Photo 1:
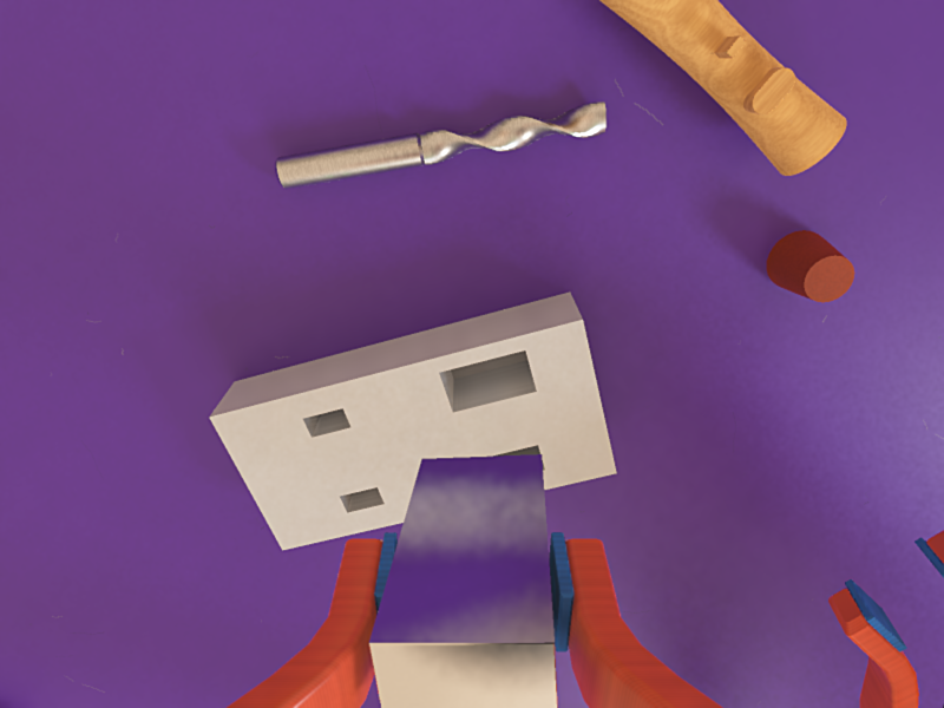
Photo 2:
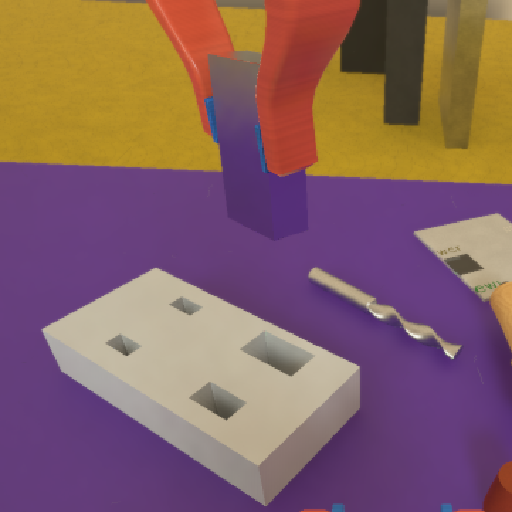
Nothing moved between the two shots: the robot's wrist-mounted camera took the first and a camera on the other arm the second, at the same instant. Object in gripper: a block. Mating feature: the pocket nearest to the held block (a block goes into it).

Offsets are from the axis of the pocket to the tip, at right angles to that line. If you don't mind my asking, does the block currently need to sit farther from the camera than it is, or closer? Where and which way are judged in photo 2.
closer
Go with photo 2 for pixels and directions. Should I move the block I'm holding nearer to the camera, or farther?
I should move it nearer.
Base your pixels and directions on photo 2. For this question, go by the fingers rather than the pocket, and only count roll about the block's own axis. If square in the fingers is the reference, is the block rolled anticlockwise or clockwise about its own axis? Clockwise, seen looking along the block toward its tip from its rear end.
Anticlockwise
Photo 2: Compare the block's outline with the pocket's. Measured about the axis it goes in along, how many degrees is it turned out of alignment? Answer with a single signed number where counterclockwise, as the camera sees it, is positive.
-11 degrees
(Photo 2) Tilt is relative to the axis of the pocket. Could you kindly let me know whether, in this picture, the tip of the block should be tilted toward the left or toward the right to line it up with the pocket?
The tip should be tilted toward the right.
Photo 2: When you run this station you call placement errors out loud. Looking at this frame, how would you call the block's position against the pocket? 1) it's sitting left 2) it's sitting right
2
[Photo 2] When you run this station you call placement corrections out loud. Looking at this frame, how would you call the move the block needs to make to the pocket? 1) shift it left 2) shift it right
1
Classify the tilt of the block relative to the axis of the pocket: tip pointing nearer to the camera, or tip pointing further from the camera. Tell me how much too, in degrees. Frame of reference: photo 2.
Nearer, 6°
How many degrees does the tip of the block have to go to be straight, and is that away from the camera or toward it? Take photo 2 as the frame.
6°, away from the camera
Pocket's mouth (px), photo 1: (488, 382)
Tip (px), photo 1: (483, 483)
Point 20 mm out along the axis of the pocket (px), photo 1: (490, 415)
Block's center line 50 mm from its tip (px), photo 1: (466, 662)
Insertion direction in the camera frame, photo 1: [-0.01, -0.43, 0.90]
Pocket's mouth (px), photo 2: (277, 352)
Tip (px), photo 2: (267, 223)
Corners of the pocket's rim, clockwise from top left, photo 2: (239, 349), (264, 330), (315, 355), (291, 376)
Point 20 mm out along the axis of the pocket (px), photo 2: (272, 314)
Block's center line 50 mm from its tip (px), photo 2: (254, 69)
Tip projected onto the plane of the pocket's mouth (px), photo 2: (281, 344)
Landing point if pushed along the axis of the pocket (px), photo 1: (478, 370)
